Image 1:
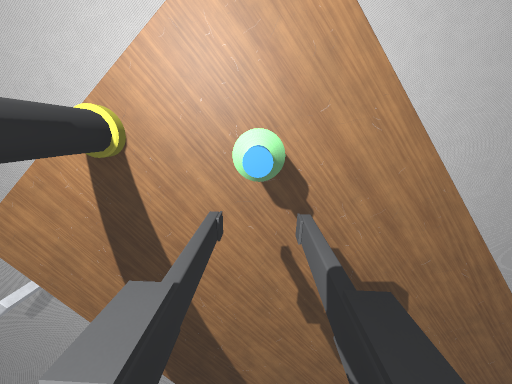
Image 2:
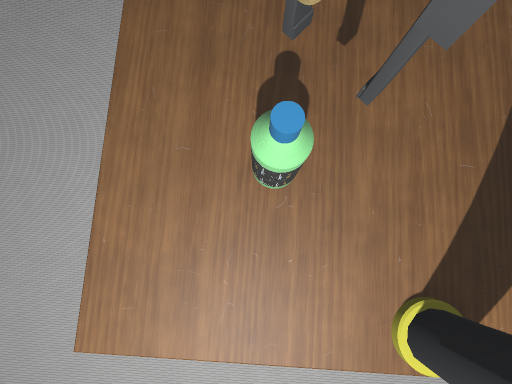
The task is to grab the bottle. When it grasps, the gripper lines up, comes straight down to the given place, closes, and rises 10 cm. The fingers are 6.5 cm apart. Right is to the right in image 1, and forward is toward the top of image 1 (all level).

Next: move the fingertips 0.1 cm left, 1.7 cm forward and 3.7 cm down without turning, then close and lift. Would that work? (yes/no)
no
